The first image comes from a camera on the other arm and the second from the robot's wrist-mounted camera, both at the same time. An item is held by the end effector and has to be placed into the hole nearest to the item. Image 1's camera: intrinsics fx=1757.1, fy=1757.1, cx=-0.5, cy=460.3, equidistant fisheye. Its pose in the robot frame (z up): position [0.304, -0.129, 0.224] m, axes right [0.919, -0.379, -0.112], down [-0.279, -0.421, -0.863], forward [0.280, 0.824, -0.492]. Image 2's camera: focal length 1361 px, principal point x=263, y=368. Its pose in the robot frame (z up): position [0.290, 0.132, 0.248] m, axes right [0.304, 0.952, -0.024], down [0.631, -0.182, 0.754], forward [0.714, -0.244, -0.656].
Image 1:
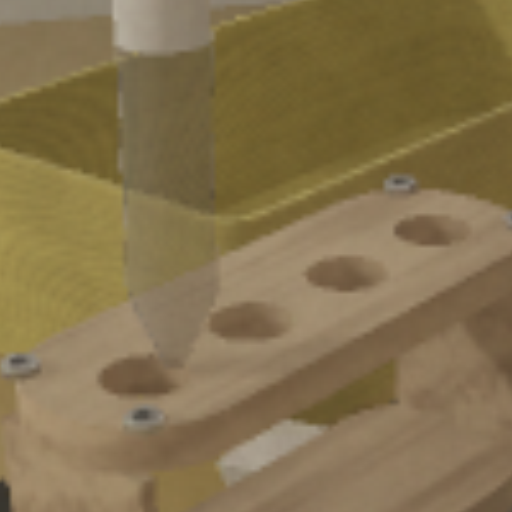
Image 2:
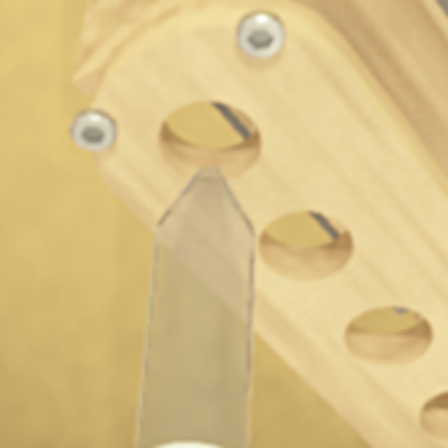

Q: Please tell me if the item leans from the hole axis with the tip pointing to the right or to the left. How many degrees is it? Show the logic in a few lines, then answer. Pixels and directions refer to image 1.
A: Tip at x=174, y=364
50 mm back along its center line: x=163, y=43
If it were straight, that would be at x=148, y=45
The difference has a component of 14.9 px to the right
At about 7.19 px/mm, that's 14.9 / 7.19 = 2.1 mm
Its tail end leans asin(2.1 / 50) = 2° that way, so its tip points to the left
So: left, 2 degrees
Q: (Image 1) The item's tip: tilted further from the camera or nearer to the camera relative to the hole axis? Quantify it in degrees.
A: nearer, 1 degree
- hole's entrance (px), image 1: x=144, y=375
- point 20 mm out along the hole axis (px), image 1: x=134, y=254
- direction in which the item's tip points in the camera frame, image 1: [0.07, 0.87, 0.49]
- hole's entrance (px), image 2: x=210, y=142
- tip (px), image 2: x=209, y=174
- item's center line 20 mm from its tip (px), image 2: x=202, y=281
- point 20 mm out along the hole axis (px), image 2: x=202, y=244
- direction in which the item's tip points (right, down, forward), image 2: [0.02, -0.78, 0.62]
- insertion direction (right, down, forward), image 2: [0.02, -0.75, 0.66]
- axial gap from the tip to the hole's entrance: 1.3 mm
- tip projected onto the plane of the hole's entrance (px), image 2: x=209, y=168
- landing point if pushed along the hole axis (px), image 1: x=174, y=372
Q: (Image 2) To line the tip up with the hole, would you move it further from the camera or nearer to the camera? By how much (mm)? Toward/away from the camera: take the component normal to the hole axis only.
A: nearer, 4.6 mm
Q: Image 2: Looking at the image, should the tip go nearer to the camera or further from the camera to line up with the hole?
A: nearer
